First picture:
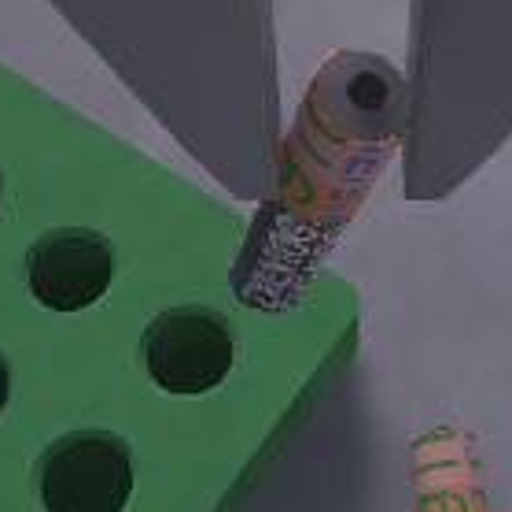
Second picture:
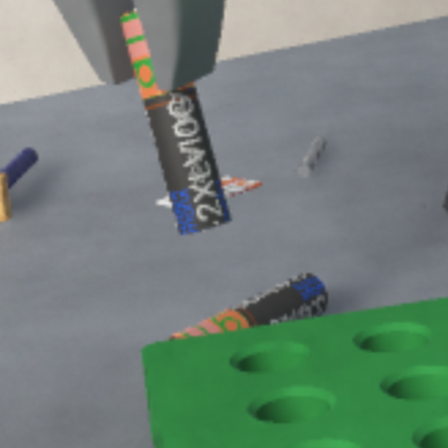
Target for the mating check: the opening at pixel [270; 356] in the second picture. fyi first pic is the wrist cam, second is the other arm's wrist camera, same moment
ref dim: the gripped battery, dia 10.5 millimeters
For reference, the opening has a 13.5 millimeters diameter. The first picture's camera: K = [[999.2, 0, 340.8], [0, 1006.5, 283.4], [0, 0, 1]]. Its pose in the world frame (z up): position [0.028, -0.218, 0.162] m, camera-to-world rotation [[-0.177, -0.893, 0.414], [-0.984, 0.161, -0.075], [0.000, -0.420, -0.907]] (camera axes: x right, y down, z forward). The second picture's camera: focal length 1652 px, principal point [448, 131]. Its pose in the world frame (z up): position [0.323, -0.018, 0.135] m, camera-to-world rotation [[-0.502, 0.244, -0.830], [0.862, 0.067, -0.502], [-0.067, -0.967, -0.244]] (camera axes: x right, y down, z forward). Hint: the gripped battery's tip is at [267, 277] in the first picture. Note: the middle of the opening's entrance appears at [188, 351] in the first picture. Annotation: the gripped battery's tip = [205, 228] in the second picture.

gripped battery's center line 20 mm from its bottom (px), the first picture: [303, 209]
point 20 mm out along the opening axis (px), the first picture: [168, 298]
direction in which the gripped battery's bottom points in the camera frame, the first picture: [-0.27, 0.38, 0.88]
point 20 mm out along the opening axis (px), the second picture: [260, 258]
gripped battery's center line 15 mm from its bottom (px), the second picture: [185, 153]
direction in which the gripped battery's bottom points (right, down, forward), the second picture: [0.26, 0.97, 0.04]
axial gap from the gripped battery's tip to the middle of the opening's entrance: 2.4 cm
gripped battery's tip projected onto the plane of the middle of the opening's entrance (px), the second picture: [218, 345]
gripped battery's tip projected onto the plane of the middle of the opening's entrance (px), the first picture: [277, 344]
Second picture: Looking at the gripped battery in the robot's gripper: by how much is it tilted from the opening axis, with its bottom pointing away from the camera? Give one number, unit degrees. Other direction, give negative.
-13.1
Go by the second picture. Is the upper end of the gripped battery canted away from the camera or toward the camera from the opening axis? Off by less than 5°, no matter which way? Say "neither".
away
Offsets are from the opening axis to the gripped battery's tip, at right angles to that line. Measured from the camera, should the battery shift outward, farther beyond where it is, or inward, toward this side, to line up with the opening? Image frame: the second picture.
Inward
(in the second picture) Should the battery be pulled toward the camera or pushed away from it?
pulled
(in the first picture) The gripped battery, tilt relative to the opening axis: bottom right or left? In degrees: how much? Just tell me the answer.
14.8° left
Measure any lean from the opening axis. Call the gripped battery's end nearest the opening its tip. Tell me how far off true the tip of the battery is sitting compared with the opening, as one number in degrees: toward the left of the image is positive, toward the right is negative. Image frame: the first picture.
14.8°
